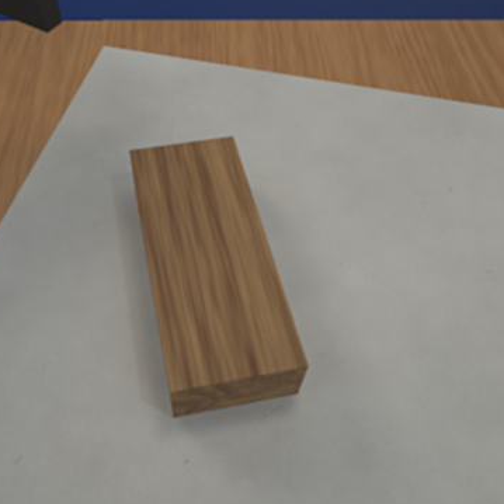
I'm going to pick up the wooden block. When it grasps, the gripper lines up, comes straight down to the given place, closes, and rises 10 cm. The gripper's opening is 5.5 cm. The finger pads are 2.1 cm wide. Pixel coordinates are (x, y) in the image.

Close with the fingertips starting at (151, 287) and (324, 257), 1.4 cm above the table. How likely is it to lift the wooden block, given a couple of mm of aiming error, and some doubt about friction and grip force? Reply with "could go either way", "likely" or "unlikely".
could go either way
